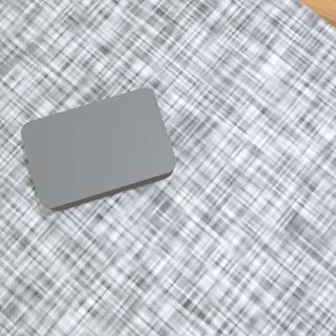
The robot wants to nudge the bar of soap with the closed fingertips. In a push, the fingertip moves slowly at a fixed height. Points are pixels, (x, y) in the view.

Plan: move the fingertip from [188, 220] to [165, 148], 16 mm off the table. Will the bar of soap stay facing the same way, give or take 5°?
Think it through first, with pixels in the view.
In the view, it goes mostly up.
The center of mass is at [99, 150].
The push's line passes right of the center of mass.
Pushing up, right of the center of mass, turns it counterclockwise.
Answer: No.
